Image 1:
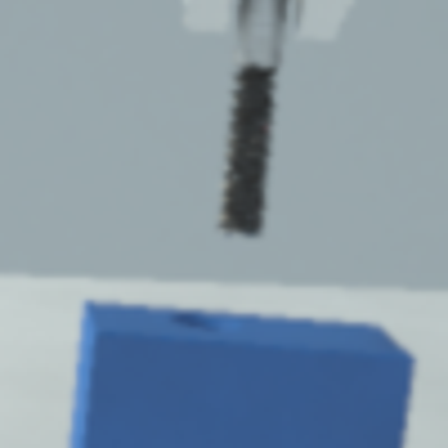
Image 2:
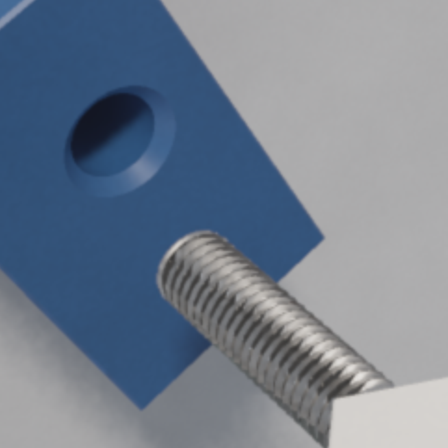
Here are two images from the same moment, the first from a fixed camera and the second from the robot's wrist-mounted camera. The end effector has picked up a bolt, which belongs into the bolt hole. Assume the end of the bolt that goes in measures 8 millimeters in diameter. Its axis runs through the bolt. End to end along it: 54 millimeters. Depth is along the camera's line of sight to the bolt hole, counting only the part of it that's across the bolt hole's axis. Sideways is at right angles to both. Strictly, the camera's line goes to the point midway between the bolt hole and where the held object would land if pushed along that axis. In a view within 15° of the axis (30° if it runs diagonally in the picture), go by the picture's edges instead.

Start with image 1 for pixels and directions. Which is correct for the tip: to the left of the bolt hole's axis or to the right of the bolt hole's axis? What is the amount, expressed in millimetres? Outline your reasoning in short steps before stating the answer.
Tip at (239, 233), bolt hole at (205, 321)
Gap along the axis ≈ 15.8 mm
Pushed straight in, it lands at (229, 327)
Its miss has a component of 23.9 px to the right
Scale that way ≈ 6.05 px/mm
Offset = 23.9 / 6.05 = 4.0 mm
Answer: 4.0 mm right
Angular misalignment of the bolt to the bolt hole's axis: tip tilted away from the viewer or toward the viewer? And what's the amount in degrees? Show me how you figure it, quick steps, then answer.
If it were straight, the bolt would be seen about 82° from end-on
It's seen about 83° from end-on
Its tail end leans 83 - 82 = 1° away from the viewer, so its tip points toward the viewer
Answer: 1° toward
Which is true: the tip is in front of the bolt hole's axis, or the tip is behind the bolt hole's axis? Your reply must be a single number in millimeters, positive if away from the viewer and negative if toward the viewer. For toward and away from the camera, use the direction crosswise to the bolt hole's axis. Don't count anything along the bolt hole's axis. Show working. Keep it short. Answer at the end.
Image 1: tip at (239, 233), bolt hole at (205, 321)
Image 2: tip at (191, 265), bolt hole at (121, 142)
Let g be the gap along the axis, d the offset away from image 1's camera, and s the offset to the right in image 1
s ≈ 3.9 mm
In image 1 it looks 15.0 mm out along the axis: 0.98 g + 0.17 d = 15.0
In image 2 it looks 4.2 mm across the axis (down is positive): -0.96 d + 0.26 s = 4.2
Solving: g = 15.9 mm, d = -3.3 mm
Answer: -3.3
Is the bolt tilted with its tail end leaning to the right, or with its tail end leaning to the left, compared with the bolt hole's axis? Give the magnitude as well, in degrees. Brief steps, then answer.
Tip at (239, 233)
30 mm back along its center line: (258, 49)
If it were straight, that would be at (260, 49)
The difference has a component of 2.4 px to the left
At about 6.26 px/mm, that's 2.4 / 6.26 = 0.4 mm
Its tail end leans asin(0.4 / 30) = 1° that way, so its tip points to the right
Answer: 1° left
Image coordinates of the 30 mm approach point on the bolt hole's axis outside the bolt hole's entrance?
(225, 143)
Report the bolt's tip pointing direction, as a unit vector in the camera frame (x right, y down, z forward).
[-0.07, 0.98, 0.21]
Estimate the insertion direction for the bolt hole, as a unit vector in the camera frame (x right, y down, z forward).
[-0.08, 0.97, 0.22]
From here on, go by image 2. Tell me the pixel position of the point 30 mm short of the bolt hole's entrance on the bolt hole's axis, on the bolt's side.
(291, 294)
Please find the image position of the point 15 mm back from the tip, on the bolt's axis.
(282, 347)
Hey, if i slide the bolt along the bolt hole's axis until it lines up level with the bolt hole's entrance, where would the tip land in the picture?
(109, 187)
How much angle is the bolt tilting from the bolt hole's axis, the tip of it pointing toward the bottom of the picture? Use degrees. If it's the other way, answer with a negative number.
1
